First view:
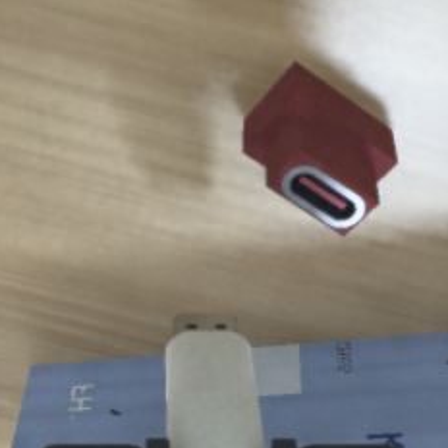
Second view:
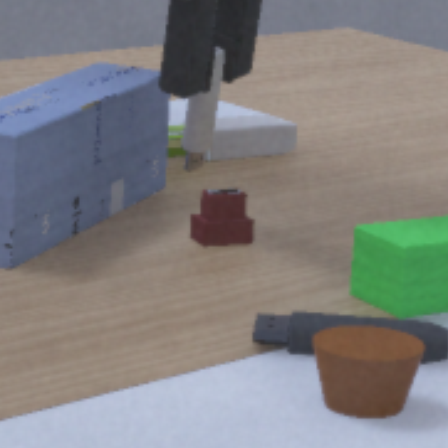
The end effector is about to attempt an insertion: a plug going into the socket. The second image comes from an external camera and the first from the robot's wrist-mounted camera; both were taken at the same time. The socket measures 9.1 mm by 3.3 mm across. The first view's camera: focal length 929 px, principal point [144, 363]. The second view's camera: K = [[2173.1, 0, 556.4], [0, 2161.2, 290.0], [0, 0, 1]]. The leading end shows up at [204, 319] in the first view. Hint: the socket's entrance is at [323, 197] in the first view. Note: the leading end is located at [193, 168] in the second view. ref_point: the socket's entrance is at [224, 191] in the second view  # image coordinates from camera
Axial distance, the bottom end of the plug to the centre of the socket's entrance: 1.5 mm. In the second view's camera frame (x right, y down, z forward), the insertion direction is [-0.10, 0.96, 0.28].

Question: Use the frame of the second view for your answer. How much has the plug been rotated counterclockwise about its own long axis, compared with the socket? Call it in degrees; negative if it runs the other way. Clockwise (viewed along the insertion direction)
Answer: 34

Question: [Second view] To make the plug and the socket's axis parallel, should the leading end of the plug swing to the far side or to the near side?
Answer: Near side

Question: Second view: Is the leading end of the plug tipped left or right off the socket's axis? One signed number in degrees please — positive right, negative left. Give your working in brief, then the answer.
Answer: Leading end at [193, 168]
20 mm back along its center line: [202, 107]
If it were straight, that would be at [197, 104]
The difference has a component of 5.2 px right
At about 3.36 px/mm, that's 5.2 / 3.36 = 1.5 mm
Its tail end leans asin(1.5 / 20) = 4° that way, so its leading end points left
So: -4

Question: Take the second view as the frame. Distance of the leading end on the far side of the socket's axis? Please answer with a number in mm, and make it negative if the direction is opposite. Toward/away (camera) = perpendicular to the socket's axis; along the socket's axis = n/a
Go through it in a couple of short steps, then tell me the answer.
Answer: The second view: leading end at [193, 168], socket at [224, 191]
The first view: leading end at [204, 319], socket at [323, 197]
Let g be the gap along the axis, d the offset away from the second view's camera, and s the offset to the right in the second view
s ≈ -9.5 mm
In the second view it looks 6.5 mm out along the axis: 0.97 g + 0.24 d = 6.5
In the first view it looks -16.2 mm across the axis (right is positive): -0.94 d - 0.35 s = -16.2
Solving: g = 1.6 mm, d = 20.8 mm
So: 20.8
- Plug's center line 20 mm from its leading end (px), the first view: [213, 422]
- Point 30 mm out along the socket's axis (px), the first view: [338, 388]
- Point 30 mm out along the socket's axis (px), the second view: [230, 92]
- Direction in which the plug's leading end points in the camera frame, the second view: [-0.20, 0.90, 0.40]
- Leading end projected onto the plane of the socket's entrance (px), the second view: [193, 172]
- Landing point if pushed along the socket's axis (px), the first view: [205, 312]

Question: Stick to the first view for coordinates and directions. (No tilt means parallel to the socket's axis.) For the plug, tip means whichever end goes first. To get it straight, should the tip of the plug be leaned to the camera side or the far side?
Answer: Lean it 8° to the camera side.
